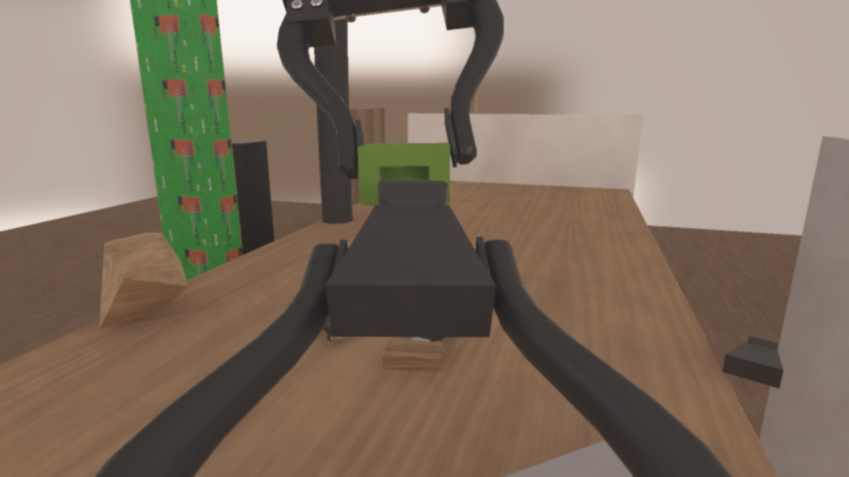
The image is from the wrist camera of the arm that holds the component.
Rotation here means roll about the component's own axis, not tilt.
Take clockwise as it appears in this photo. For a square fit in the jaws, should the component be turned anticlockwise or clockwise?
anticlockwise

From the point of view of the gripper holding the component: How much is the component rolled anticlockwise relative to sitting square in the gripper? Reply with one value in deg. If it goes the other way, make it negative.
-2
